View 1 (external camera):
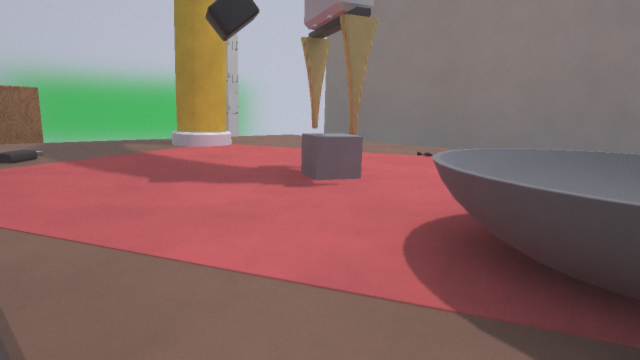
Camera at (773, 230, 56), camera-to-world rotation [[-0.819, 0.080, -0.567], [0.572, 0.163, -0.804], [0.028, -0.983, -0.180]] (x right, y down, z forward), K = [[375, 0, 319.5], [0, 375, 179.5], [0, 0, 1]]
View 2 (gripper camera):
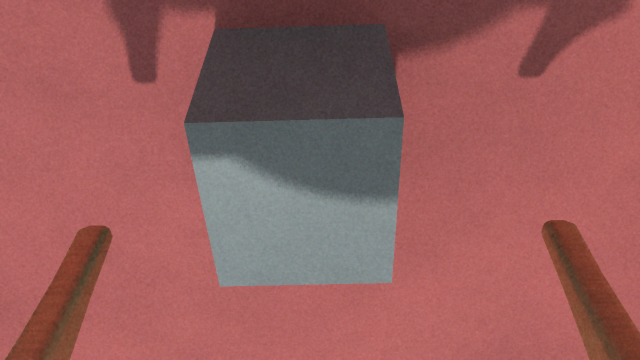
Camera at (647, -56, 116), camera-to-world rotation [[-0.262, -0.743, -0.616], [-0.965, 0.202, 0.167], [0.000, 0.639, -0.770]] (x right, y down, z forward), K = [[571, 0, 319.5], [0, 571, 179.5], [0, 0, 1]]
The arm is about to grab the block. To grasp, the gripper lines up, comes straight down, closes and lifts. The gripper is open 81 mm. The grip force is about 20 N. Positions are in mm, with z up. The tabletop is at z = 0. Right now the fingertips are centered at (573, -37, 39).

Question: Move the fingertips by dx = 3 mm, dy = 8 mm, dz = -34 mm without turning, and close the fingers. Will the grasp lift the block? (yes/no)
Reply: yes

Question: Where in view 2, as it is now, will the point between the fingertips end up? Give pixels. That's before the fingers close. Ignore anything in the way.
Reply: (286, 125)
